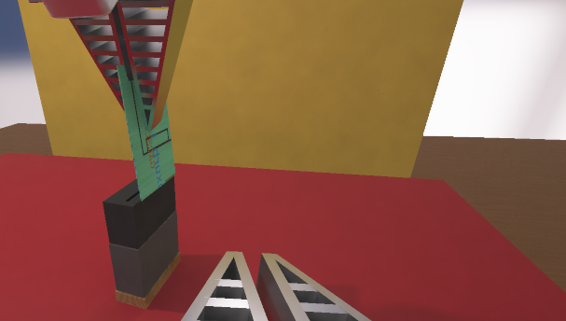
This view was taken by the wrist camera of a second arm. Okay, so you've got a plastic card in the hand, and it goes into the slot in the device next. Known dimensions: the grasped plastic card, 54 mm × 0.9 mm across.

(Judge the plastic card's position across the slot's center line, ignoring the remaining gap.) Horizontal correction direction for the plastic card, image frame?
left
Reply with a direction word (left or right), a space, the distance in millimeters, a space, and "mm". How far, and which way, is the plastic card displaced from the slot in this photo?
right 12.2 mm
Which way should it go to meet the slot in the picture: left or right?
Left
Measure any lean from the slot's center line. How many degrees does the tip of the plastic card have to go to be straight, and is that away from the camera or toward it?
2°, away from the camera
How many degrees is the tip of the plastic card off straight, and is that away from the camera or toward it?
2°, toward the camera
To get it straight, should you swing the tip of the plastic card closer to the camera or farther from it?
farther
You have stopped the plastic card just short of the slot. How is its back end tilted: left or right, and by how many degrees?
Left, 4°
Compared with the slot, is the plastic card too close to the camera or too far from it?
Too close
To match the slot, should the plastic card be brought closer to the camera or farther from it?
Farther
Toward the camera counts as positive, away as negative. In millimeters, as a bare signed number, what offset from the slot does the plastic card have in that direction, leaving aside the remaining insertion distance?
25.5
